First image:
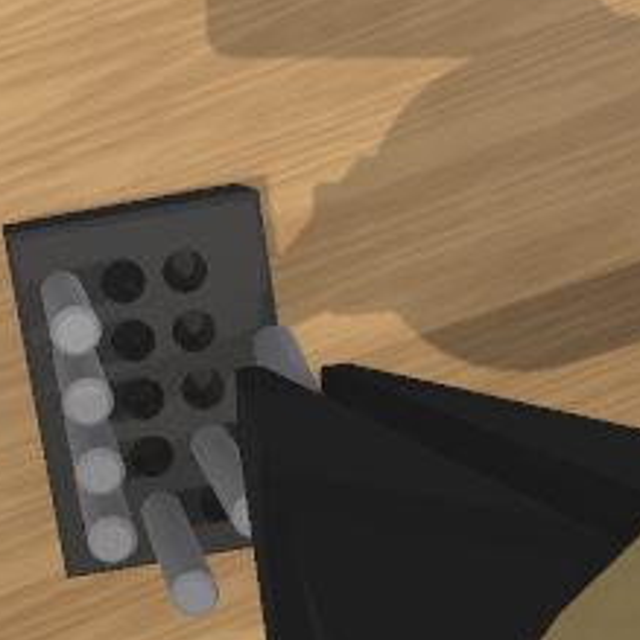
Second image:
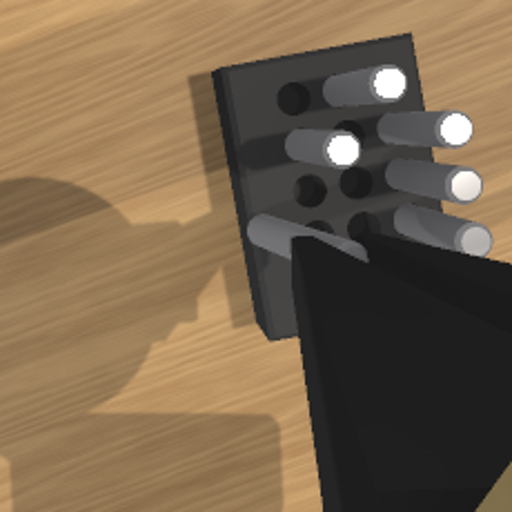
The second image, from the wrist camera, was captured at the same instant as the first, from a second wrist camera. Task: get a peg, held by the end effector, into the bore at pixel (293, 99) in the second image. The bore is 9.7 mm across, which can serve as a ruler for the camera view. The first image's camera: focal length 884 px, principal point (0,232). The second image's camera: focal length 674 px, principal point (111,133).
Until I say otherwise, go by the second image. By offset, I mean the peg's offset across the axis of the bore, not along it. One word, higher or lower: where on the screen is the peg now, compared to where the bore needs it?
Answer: lower
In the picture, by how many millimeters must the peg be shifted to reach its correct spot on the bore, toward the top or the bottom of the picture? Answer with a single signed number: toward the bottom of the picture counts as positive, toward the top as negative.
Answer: -37.2 mm
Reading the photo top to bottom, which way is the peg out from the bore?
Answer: Toward the bottom
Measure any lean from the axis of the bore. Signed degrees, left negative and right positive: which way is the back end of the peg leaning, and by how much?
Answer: +12°
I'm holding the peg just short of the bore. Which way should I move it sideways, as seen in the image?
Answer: Right.
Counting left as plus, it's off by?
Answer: 9.8 mm
